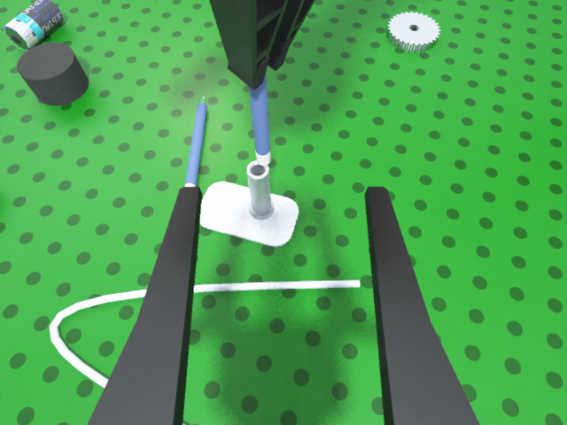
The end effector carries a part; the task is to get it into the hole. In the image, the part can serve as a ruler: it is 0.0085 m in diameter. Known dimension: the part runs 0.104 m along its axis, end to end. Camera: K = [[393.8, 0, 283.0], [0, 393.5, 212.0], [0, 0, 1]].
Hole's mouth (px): (257, 169)
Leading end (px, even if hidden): (263, 160)
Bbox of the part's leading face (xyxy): [258, 156, 269, 165]
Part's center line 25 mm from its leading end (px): (261, 133)
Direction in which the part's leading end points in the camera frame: [0.00, 0.49, 0.87]
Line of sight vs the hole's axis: 36°
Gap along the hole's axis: 12.8 mm
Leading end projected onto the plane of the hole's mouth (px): (264, 173)
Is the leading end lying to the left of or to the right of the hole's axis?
Right
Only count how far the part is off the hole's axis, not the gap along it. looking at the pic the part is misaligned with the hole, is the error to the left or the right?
to the right
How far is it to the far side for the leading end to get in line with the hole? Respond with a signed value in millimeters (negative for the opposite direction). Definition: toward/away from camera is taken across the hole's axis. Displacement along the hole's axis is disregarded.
3.5
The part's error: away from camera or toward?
Toward the camera.
